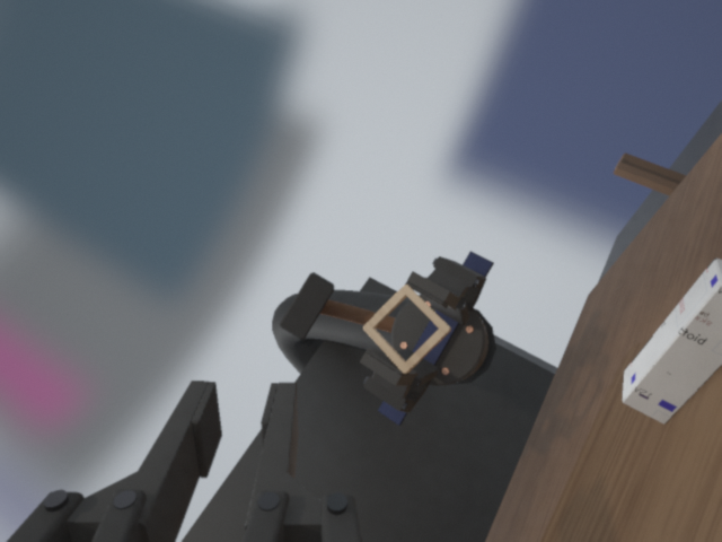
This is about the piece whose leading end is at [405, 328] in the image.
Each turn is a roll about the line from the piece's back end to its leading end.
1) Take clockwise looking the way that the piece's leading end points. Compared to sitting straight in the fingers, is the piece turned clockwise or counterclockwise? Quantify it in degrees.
counterclockwise, 15 degrees
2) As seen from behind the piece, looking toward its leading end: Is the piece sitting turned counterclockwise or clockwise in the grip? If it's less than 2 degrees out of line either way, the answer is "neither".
counterclockwise
